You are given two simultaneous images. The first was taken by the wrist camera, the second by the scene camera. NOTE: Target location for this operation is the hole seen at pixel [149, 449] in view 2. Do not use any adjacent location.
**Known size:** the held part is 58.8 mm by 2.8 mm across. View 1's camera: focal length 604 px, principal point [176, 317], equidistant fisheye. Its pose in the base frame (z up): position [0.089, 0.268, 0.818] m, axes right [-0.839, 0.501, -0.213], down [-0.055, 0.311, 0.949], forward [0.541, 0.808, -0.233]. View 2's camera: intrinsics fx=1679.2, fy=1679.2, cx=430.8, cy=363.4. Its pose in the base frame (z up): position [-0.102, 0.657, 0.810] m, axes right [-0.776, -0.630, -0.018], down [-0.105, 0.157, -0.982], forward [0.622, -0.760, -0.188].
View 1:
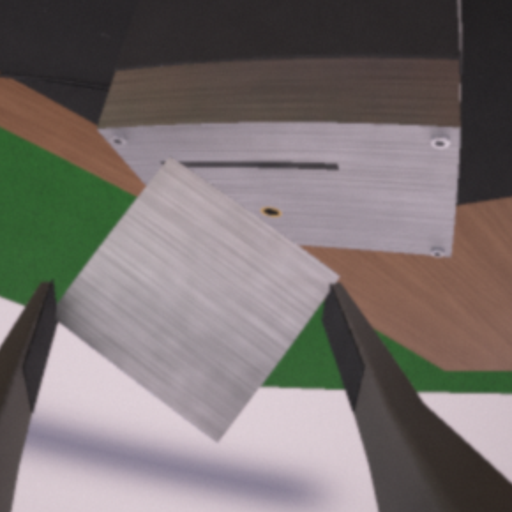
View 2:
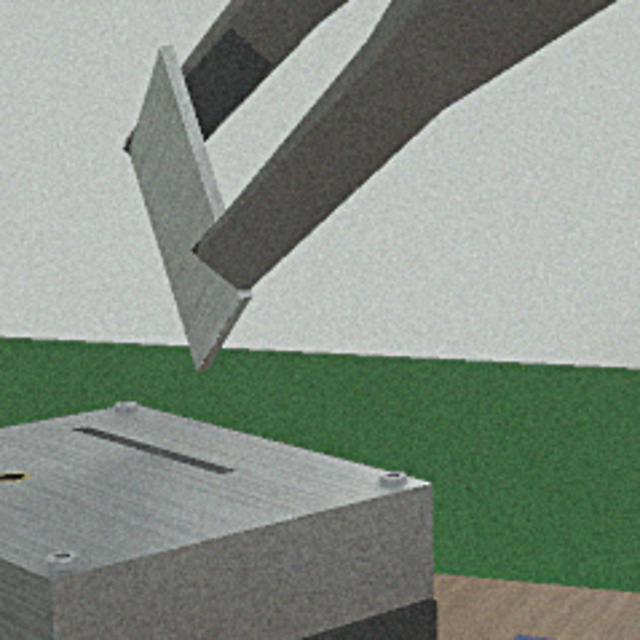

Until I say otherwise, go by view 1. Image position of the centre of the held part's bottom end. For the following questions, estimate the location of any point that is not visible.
[254, 215]
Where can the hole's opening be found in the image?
[246, 164]
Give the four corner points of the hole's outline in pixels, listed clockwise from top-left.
[159, 161], [337, 163], [339, 170], [164, 167]
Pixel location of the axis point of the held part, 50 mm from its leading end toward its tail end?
[146, 358]
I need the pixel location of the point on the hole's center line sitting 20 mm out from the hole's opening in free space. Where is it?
[235, 219]
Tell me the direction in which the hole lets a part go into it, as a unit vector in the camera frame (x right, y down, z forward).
[0.21, -0.95, 0.23]
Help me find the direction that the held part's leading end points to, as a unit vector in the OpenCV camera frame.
[0.60, -0.80, 0.03]
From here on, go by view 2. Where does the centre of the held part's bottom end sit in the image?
[223, 337]
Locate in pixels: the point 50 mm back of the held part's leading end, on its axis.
[157, 129]
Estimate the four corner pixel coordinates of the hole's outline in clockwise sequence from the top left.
[70, 429], [86, 426], [237, 470], [221, 474]
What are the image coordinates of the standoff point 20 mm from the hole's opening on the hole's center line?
[145, 360]
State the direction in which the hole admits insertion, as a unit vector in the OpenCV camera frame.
[0.02, 0.98, 0.19]
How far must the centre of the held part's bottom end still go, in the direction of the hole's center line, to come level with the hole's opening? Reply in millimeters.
24.6 mm
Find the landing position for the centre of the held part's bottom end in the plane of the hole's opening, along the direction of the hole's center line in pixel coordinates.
[227, 446]
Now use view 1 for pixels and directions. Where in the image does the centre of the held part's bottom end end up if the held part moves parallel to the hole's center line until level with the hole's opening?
[267, 141]
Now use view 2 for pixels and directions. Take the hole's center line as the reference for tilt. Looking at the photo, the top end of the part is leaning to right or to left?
left
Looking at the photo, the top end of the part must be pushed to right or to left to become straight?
right
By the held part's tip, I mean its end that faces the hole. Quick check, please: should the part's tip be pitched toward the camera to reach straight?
No
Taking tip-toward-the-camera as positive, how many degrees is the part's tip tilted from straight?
23 degrees
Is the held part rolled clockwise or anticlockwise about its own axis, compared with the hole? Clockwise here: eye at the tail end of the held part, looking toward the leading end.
Clockwise
